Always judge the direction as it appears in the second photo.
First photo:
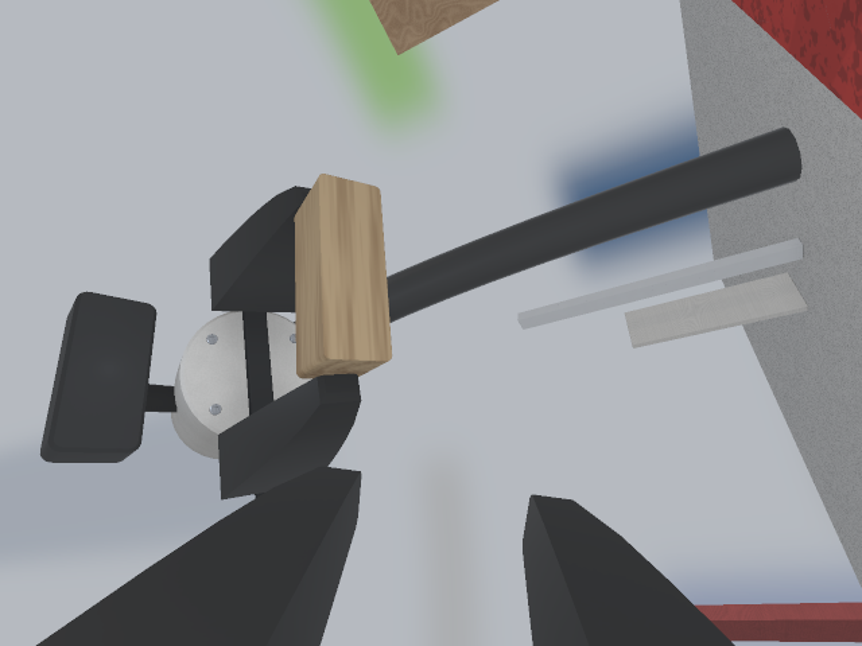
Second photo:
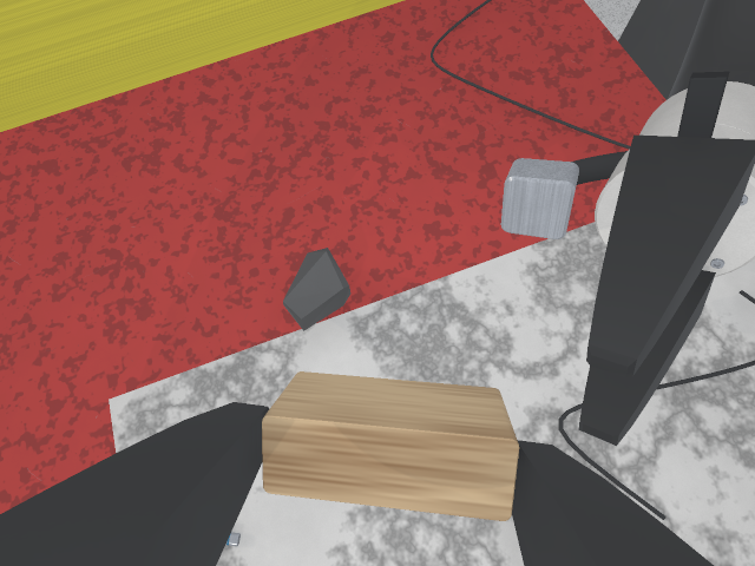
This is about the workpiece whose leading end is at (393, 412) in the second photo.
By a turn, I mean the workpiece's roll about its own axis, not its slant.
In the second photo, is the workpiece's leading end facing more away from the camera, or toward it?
Away
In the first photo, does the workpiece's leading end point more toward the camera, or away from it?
Toward
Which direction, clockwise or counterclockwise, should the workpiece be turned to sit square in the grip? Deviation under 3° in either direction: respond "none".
Clockwise
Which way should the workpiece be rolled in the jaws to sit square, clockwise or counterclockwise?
Clockwise
